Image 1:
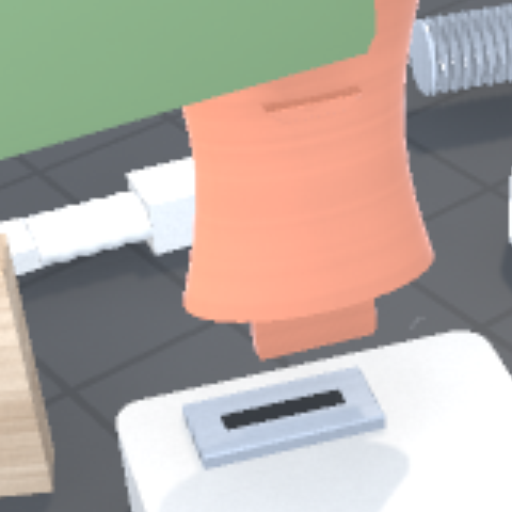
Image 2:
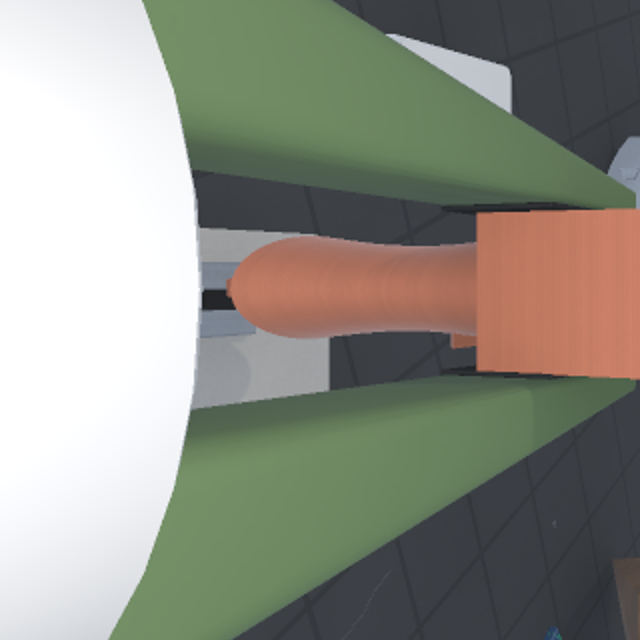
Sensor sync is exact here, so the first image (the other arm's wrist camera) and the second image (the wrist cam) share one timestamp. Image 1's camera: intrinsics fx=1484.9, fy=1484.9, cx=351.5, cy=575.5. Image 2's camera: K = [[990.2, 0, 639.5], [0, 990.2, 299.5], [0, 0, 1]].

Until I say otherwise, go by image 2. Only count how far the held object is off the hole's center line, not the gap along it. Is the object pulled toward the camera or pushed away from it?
pushed
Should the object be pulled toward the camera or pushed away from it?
pulled
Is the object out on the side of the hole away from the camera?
Yes
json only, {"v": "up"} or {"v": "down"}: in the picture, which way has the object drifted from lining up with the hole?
{"v": "up"}
